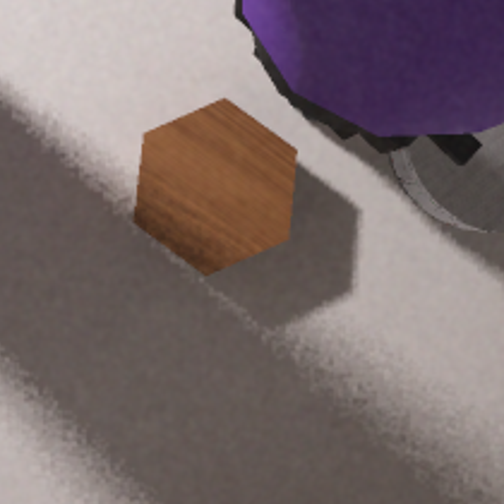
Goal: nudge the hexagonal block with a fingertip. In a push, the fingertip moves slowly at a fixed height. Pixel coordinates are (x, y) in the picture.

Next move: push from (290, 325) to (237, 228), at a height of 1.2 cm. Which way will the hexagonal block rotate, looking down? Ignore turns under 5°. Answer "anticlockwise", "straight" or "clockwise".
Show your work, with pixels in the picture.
In the picture, it goes mostly up.
The center of mass is at (215, 187).
The push's line passes through the center of mass.
Pushing up, through the center of mass, slides it with almost no turn.
Answer: straight
